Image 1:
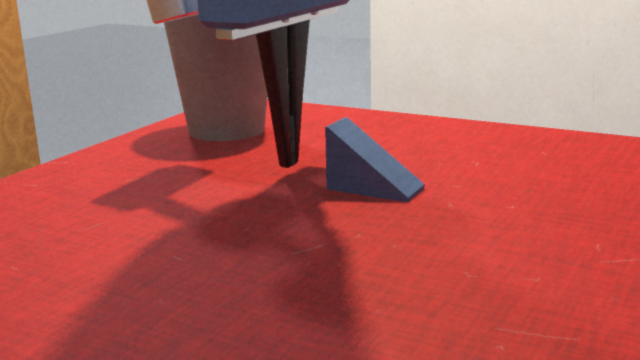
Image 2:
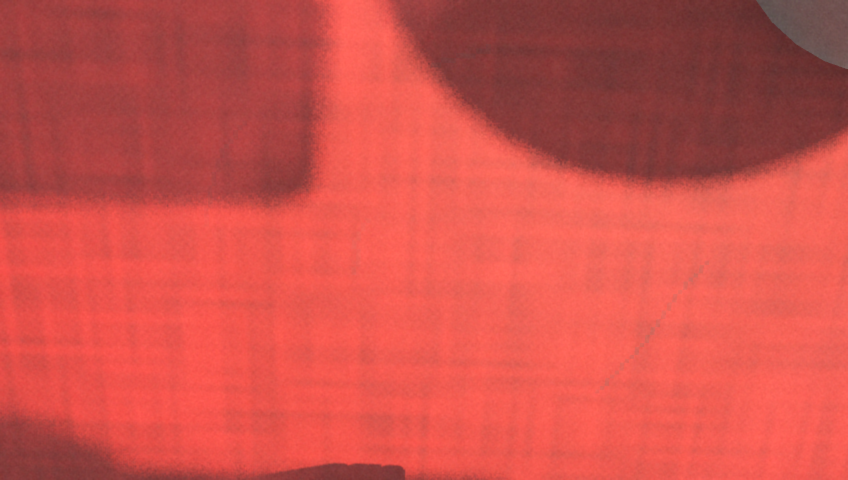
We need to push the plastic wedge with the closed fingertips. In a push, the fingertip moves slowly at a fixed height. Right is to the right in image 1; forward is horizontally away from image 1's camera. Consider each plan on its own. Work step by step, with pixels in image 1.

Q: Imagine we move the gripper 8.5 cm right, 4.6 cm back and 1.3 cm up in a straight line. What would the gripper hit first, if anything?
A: Path of the gripper's tip: [288, 164] to [431, 164]
Height above the table: 0.7 cm to 2.1 cm
After 3.1 cm, a finger hits the plastic wedge at [339, 120].
Answer: The plastic wedge

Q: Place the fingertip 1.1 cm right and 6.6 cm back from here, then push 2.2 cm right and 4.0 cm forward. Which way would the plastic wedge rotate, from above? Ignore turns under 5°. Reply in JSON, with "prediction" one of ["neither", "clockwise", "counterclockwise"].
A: Center of mass: [363, 166]
Path: [304, 199] to [341, 176]
Looking along the push, its line passes 1.1 cm left of the center of mass.
Pushing on the left turns it clockwise.
Answer: {"prediction": "clockwise"}

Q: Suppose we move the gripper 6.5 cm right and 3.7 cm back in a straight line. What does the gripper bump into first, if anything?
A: Path of the gripper's tip: [288, 164] to [396, 181]
Height above the table: 0.7 cm to 0.7 cm
After 3.1 cm, a finger hits the plastic wedge at [343, 118].
Answer: The plastic wedge
